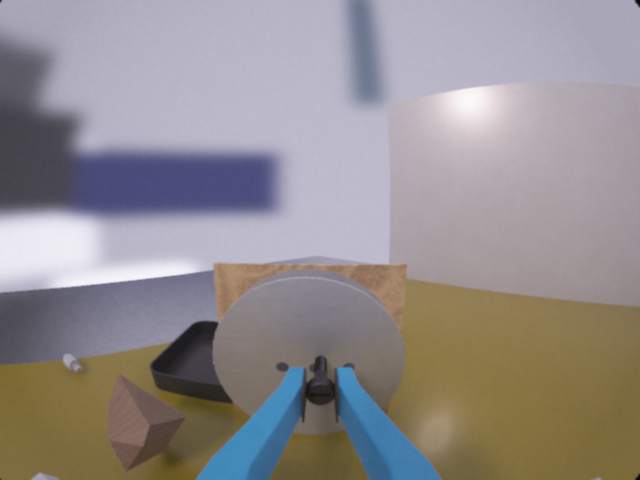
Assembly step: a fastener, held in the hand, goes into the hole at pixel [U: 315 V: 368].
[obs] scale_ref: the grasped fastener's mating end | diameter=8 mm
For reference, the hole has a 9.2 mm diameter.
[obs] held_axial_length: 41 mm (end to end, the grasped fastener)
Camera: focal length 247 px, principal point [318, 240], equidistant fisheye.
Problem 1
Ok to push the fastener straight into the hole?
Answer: No. Swing the fastener's back end 6° away from the viewer, pivoting on its tip. Shift the fastener 3.3 mm to the left and 8.3 mm away from the viewer. Then slide it straight in.
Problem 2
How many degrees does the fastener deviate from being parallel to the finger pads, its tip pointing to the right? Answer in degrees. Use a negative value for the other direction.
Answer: 0
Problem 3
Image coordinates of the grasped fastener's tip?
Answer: [320, 360]
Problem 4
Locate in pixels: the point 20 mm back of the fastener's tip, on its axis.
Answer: [320, 375]
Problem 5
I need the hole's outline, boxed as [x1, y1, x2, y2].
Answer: [308, 363, 322, 373]
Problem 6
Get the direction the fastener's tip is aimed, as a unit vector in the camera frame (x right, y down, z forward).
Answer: [0.01, 0.01, 1.00]
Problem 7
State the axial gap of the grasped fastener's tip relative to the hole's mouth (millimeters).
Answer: 1.9
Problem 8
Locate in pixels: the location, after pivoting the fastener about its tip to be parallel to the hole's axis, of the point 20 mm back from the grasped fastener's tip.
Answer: [320, 378]
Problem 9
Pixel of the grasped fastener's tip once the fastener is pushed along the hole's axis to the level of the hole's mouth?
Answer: [320, 358]
